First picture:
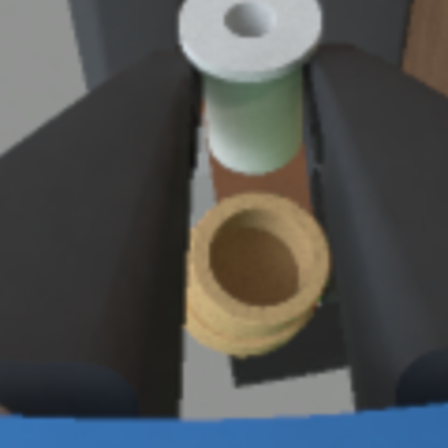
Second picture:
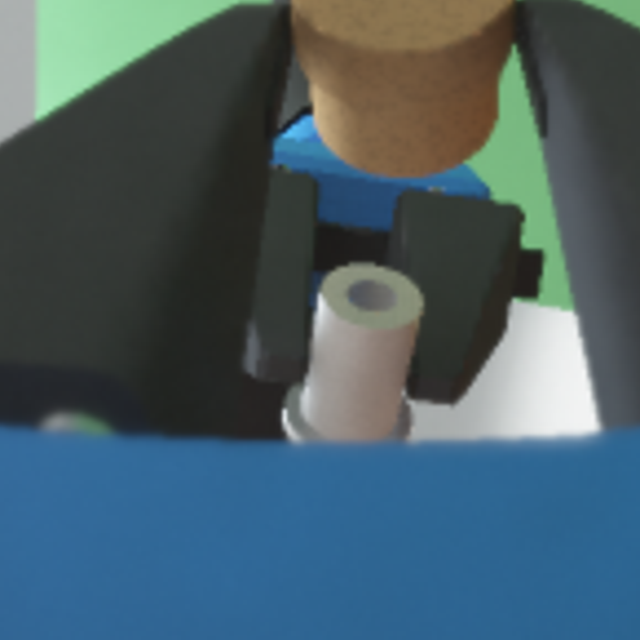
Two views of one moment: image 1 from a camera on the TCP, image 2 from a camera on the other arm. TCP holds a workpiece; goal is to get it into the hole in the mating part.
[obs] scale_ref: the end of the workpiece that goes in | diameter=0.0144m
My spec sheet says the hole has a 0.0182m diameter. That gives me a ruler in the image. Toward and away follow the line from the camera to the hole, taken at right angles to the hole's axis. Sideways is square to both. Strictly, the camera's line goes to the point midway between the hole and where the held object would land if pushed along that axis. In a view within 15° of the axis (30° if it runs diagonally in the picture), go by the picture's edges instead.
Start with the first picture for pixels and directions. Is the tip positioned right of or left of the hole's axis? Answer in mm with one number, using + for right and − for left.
-9.9

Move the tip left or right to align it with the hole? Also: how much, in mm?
9.9 mm right

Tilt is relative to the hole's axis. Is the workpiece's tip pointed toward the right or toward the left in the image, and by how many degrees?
Toward the right, 16.4°

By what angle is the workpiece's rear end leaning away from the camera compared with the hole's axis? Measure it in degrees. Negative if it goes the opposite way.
+11.0

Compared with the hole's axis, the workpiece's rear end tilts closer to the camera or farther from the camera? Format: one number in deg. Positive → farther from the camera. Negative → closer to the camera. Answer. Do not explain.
+11.0

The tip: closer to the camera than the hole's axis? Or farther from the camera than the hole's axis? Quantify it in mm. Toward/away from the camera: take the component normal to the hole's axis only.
8.9 mm farther
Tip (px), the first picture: x=255, y=136
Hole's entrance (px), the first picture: x=261, y=256
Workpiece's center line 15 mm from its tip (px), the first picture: x=252, y=71
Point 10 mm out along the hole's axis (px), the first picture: x=270, y=241
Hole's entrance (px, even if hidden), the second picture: x=406, y=109
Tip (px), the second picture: x=372, y=295
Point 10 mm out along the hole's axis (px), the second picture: x=407, y=158
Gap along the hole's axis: 25.8 mm
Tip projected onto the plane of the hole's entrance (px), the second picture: x=363, y=180
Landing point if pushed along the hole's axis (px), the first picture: x=232, y=189

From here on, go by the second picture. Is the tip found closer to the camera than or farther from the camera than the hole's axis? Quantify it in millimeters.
12.0 mm closer
